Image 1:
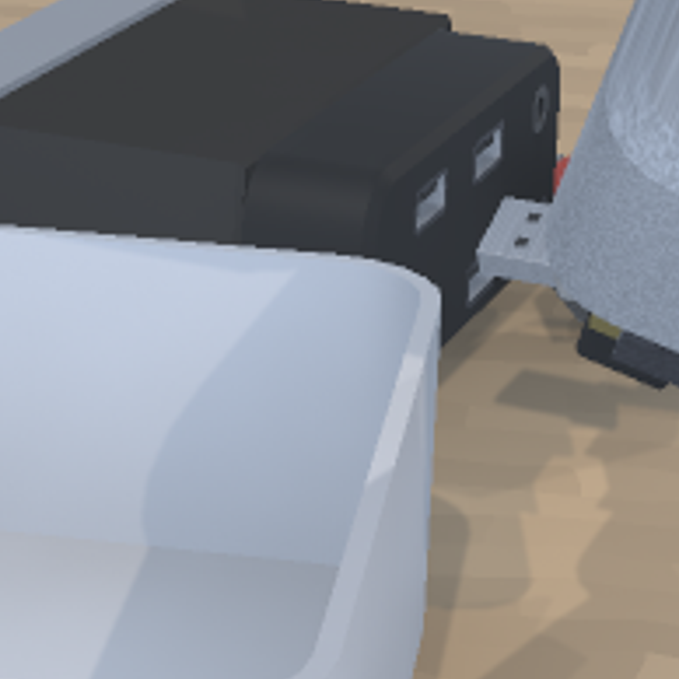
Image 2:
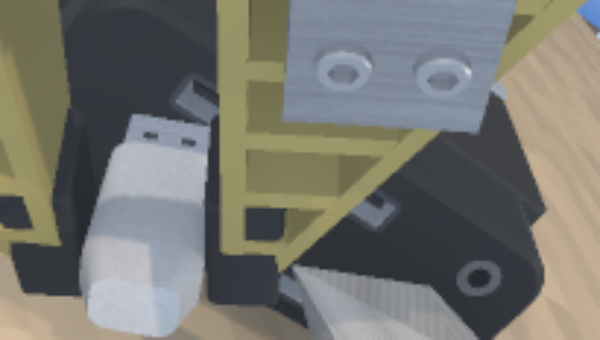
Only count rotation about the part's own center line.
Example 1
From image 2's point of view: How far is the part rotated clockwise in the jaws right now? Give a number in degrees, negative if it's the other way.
+8
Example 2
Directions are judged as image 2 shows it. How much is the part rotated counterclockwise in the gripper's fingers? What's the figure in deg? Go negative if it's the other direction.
-8
